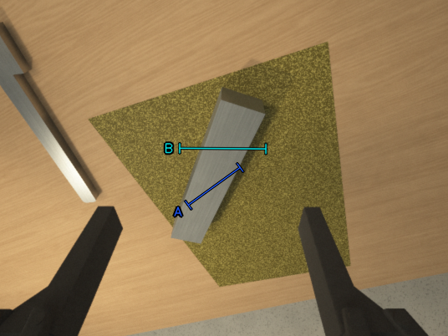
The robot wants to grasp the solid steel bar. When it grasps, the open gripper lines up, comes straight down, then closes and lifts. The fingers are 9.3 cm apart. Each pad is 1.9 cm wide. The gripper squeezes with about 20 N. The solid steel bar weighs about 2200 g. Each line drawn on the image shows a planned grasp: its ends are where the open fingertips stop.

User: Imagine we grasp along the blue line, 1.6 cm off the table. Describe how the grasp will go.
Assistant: A finger hits the solid steel bar on the way in.
